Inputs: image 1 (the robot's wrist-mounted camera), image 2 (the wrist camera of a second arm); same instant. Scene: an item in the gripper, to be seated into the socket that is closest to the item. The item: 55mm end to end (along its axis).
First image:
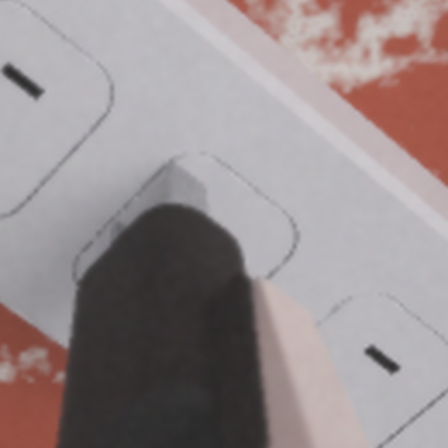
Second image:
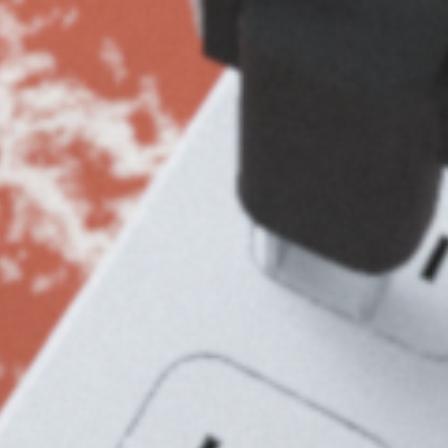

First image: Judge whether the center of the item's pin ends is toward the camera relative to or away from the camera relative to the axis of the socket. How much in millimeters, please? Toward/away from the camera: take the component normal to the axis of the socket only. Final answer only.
9.0 mm toward
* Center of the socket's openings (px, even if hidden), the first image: [184, 256]
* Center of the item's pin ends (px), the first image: [157, 205]
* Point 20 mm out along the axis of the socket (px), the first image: [189, 337]
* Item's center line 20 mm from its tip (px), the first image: [159, 280]
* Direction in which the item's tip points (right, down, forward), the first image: [0.01, -0.35, 0.94]
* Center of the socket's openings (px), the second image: [389, 235]
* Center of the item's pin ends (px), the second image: [328, 277]
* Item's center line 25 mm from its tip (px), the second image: [339, 169]
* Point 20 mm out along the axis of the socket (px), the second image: [402, 149]
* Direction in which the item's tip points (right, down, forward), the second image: [-0.01, 0.67, 0.74]
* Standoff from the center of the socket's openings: 0.1 mm
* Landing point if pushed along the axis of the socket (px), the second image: [328, 277]
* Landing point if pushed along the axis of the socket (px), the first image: [157, 204]
